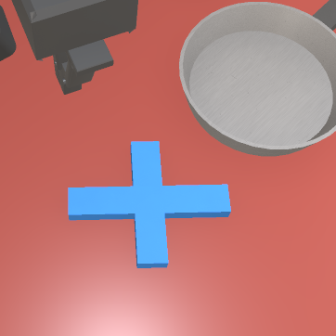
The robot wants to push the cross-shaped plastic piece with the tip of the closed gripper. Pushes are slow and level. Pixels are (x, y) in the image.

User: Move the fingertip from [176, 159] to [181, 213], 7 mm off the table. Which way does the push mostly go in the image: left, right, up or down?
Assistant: down

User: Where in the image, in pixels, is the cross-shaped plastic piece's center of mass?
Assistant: [148, 202]

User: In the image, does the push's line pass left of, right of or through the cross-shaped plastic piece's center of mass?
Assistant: Right of it

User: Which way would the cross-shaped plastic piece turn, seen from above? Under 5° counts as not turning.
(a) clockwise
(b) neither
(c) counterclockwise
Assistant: a
